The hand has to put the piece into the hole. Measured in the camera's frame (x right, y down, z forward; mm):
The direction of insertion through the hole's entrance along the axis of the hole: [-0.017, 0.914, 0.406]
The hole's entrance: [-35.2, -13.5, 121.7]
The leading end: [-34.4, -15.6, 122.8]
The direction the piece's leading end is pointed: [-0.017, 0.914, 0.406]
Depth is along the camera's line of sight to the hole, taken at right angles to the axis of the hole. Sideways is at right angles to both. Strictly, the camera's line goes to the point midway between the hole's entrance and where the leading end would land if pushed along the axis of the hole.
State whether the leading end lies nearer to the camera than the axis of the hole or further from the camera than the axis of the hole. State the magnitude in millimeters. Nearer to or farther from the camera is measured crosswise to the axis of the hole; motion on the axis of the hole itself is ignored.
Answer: Further, 1.6 mm

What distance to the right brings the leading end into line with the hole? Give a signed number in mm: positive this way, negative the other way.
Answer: -1.3

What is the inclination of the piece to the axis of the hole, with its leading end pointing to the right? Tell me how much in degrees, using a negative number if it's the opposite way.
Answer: 0.0
